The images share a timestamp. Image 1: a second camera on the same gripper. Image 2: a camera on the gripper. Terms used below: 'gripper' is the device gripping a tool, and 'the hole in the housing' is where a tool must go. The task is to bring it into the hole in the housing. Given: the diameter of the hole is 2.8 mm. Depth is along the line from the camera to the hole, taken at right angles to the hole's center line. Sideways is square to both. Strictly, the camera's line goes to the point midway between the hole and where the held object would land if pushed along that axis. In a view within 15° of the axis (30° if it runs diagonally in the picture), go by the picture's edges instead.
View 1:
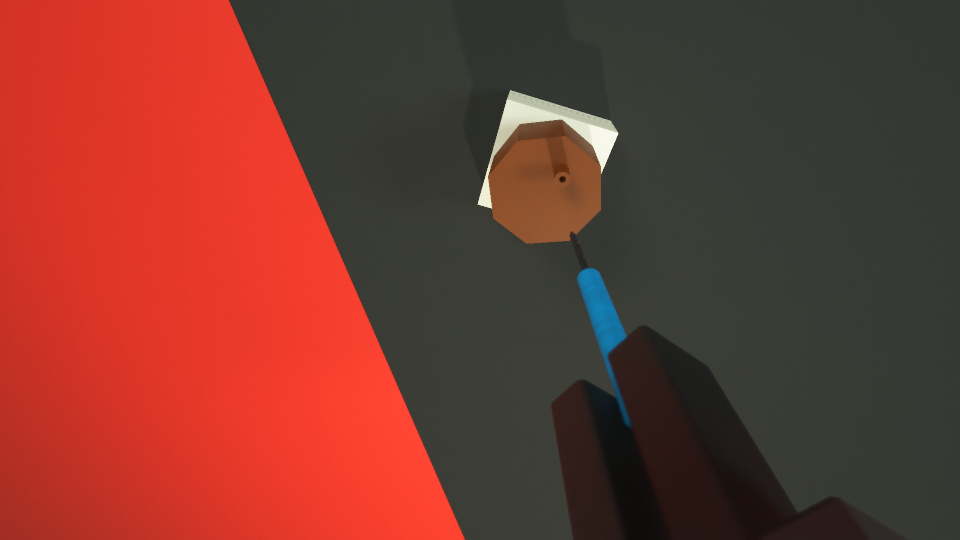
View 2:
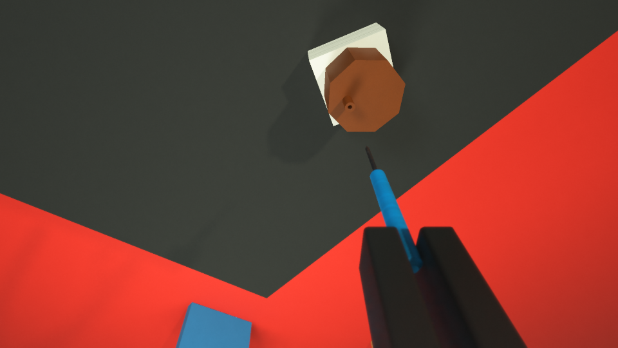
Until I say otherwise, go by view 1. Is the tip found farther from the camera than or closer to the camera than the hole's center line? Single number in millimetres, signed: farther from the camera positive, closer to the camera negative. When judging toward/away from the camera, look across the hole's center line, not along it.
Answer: +1
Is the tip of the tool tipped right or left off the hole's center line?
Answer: Left
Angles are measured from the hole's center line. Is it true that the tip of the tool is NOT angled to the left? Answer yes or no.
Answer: no
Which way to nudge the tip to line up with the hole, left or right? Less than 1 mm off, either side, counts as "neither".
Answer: neither
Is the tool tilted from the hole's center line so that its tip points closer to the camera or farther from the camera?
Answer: Closer
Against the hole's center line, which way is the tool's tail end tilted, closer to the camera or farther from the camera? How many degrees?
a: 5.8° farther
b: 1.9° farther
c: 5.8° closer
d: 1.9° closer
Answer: b
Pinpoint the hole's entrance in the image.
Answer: (562, 179)
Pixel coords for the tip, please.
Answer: (571, 231)
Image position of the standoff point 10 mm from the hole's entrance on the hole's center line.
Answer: (563, 187)
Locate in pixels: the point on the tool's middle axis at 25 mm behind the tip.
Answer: (585, 268)
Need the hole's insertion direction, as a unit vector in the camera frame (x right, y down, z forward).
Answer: [0.11, -0.50, 0.86]
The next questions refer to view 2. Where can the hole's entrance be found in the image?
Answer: (350, 107)
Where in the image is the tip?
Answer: (366, 146)
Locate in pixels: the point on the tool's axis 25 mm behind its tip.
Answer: (375, 169)
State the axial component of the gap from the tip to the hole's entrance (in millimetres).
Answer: 53
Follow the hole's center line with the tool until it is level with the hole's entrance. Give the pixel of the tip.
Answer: (350, 106)
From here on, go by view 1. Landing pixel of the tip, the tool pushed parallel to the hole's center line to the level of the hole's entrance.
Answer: (563, 180)
